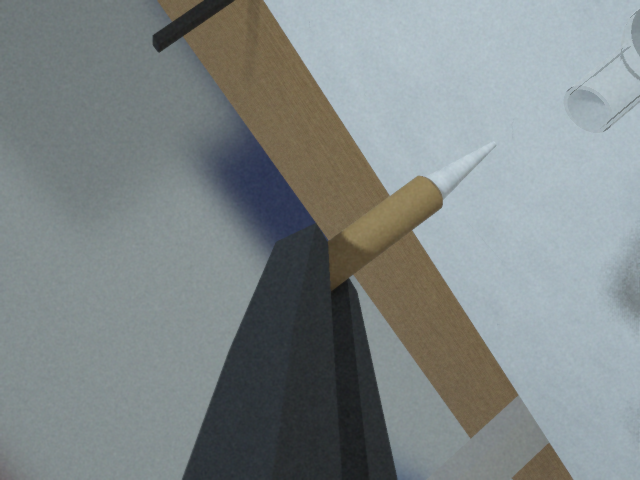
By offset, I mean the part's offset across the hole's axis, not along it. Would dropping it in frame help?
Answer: Yes

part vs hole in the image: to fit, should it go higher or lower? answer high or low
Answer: low

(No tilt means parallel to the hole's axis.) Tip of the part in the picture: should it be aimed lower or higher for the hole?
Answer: higher

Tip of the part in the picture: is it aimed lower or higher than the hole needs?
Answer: lower

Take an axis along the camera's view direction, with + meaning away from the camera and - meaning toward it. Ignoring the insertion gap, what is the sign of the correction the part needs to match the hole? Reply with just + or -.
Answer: +

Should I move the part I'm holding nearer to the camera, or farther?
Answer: I should move it farther.

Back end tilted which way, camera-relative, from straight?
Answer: Toward the camera.

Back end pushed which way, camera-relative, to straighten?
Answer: Away from the camera.
